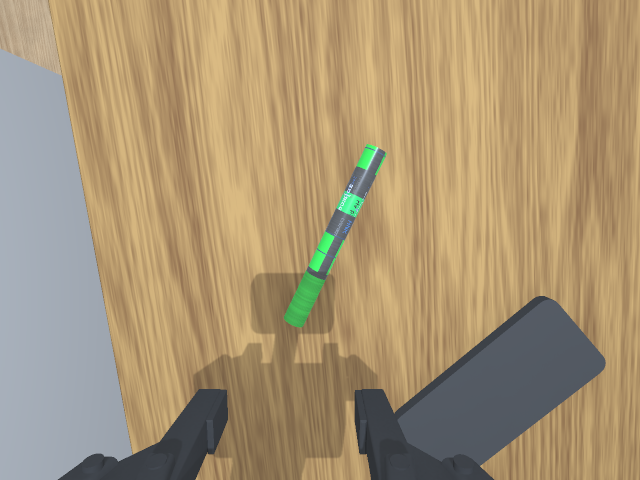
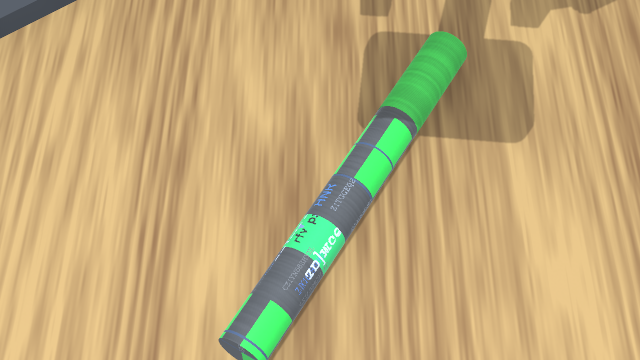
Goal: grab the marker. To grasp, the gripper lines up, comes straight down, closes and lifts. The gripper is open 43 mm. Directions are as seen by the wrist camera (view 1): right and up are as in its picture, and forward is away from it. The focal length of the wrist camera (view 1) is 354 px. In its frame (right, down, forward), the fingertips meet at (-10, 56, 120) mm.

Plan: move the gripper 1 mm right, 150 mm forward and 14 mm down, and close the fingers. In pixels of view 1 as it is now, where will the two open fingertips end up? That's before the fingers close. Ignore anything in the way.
(280, 330) and (336, 331)

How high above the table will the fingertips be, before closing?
6 mm

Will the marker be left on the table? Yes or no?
Yes
